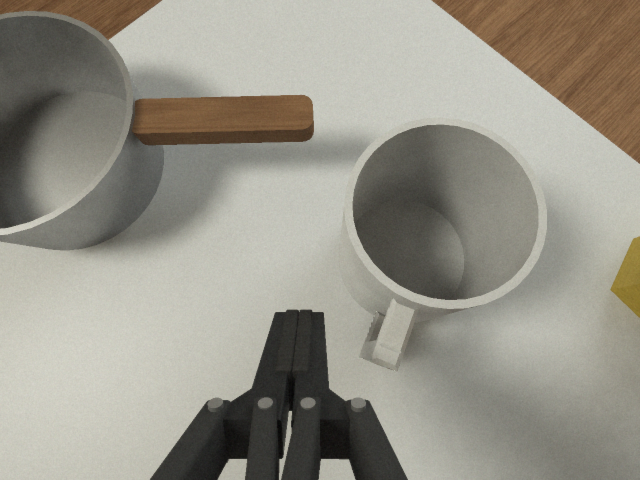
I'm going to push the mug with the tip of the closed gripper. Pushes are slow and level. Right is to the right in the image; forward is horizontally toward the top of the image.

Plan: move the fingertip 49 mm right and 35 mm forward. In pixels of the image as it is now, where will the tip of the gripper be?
(406, 249)

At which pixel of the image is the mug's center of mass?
(412, 251)

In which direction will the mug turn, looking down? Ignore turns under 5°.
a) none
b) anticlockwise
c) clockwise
a

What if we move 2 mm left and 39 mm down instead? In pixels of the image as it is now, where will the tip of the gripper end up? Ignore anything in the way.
(300, 330)

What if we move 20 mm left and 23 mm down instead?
(262, 329)

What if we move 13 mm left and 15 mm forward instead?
(271, 292)

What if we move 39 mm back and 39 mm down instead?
(303, 409)
